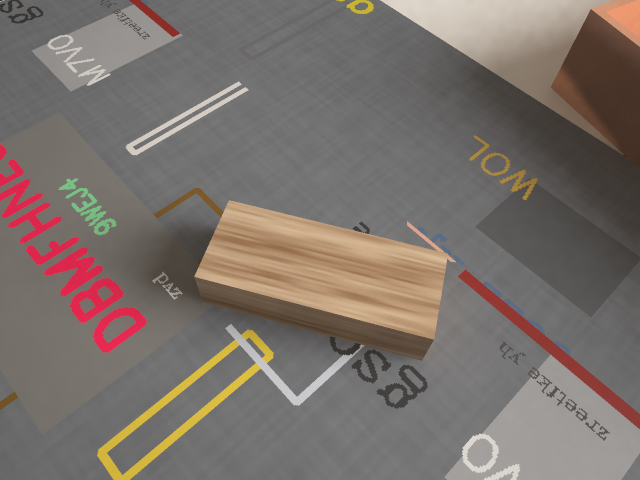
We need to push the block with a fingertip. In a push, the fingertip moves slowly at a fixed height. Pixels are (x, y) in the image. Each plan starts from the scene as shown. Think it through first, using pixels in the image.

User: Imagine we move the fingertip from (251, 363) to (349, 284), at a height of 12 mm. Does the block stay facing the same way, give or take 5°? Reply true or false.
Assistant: Center of mass: (323, 278)
Looking along the push, its line passes 9 mm right of the center of mass.
Pushing on the right turns it counterclockwise.
Answer: false

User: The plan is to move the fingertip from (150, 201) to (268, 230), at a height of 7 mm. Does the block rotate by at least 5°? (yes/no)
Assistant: Center of mass: (323, 278)
Looking along the push, its line passes 15 mm left of the center of mass.
Pushing on the left turns it clockwise.
Answer: yes

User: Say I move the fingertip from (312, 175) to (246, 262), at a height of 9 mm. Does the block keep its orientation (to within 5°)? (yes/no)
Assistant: Center of mass: (323, 278)
Looking along the push, its line passes 26 mm right of the center of mass.
Pushing on the right turns it counterclockwise.
Answer: no
